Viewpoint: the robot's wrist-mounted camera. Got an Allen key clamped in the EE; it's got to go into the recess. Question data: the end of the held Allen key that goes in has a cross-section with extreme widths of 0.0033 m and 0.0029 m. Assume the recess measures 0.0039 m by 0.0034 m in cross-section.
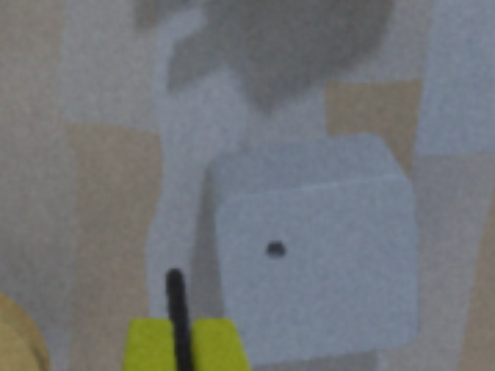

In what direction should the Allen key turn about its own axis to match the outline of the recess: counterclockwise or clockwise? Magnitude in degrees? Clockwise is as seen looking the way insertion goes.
Can't tell exactly from this view: somewhere between 5° clockwise and 33° counterclockwise. I'd look again from closer, or from another side.
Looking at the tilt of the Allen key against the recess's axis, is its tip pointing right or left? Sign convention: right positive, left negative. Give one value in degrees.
0
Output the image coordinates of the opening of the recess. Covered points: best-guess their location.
(275, 251)
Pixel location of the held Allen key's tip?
(174, 275)
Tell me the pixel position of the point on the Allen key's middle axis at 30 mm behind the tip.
(182, 356)
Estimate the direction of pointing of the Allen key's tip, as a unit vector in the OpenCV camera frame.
[-0.01, -0.47, 0.89]
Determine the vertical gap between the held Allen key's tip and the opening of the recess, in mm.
5 mm
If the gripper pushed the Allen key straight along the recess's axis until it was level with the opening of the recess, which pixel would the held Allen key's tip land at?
(173, 263)
